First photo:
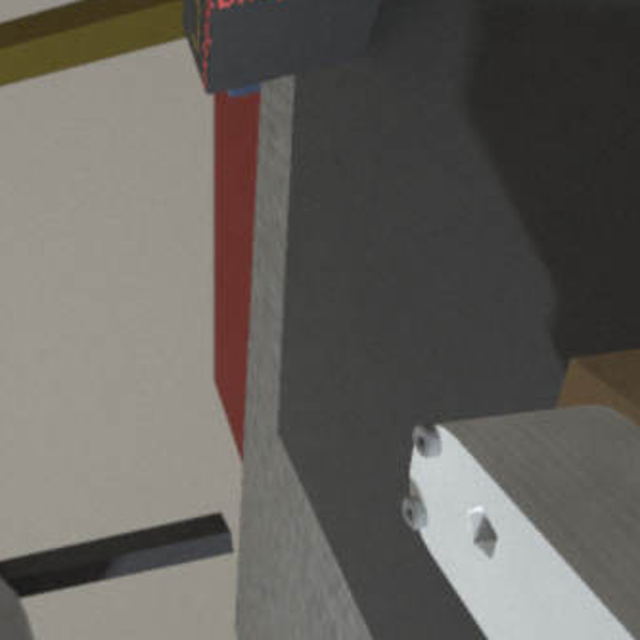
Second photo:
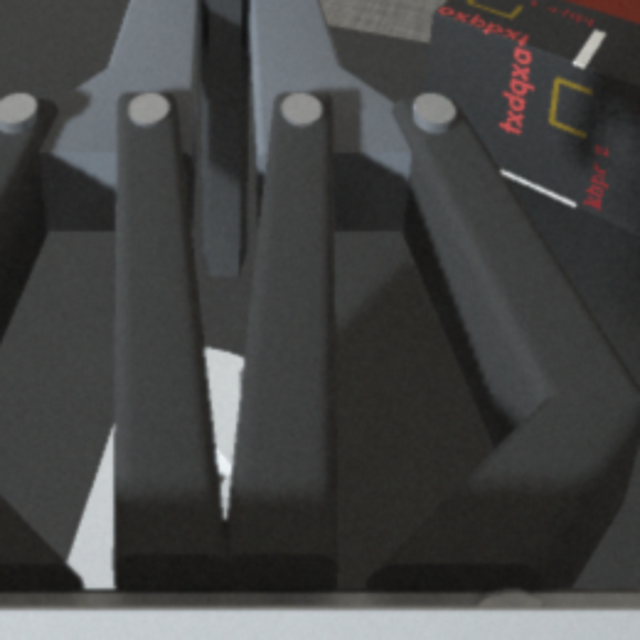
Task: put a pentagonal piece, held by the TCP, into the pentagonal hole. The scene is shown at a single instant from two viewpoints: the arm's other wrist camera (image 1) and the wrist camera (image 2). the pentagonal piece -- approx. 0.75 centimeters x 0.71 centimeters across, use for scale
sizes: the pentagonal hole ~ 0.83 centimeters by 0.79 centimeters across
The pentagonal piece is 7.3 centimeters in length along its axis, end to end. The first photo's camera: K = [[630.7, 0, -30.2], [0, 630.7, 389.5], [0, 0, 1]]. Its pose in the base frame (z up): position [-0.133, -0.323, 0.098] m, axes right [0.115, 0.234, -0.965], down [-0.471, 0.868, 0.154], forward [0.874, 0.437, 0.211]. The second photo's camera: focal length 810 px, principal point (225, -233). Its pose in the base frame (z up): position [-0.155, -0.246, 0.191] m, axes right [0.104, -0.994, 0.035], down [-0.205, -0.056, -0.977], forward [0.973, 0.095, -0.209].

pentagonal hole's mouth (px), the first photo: (481, 531)
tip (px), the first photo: (225, 532)
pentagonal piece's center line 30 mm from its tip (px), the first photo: (66, 567)
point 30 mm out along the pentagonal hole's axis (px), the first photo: (287, 549)
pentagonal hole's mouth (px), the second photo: (206, 469)
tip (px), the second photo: (225, 259)
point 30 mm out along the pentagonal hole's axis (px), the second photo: (211, 326)
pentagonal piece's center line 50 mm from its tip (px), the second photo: (225, 14)
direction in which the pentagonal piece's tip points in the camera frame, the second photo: [0.00, 0.94, 0.35]
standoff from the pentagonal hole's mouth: 39.4 mm
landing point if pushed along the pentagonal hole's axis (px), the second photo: (217, 445)
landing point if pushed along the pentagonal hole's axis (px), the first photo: (467, 507)
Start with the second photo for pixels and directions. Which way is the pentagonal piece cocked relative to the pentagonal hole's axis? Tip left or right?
right
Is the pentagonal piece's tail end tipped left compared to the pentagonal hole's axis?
yes
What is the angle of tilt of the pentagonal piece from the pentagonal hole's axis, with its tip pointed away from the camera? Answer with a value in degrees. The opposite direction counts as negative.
8
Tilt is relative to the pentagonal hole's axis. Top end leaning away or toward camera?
toward
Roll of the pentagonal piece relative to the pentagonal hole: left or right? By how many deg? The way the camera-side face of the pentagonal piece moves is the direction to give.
right, 12°
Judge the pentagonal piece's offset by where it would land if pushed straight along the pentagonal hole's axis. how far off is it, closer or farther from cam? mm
farther, 4.2 mm
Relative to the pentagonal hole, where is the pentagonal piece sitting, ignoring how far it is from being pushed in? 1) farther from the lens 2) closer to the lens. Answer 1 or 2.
1
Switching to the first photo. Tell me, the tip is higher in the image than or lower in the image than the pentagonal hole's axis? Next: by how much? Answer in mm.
higher, 4.0 mm
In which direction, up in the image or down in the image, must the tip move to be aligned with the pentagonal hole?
down
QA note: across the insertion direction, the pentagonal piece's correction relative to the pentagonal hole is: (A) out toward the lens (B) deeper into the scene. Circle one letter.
A
